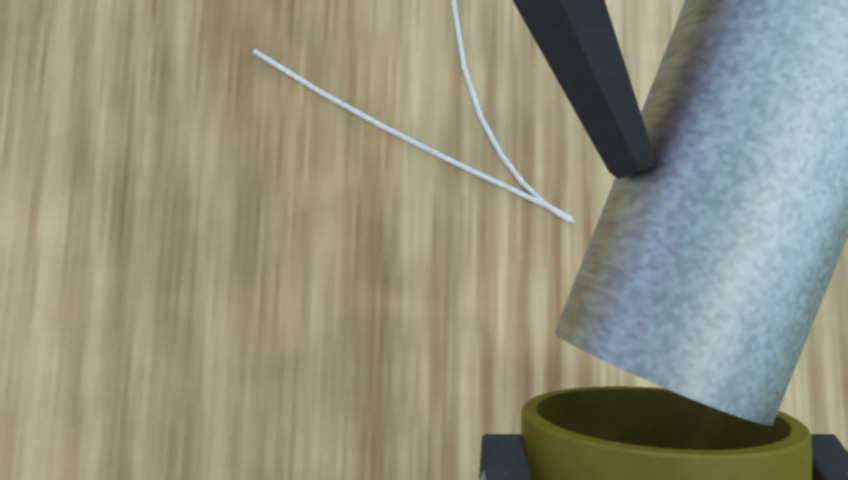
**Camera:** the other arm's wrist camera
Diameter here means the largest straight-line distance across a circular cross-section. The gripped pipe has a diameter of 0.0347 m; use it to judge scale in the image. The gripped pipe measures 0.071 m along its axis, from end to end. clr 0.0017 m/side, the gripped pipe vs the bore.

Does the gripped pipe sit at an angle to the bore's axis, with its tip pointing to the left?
Yes

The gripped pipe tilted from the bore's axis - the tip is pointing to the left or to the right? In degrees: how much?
21° left
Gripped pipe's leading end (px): [656, 374]
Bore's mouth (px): [655, 413]
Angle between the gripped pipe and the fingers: 40°
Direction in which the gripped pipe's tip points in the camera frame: [-0.36, 0.93, 0.02]
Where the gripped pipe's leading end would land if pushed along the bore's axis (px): [656, 414]
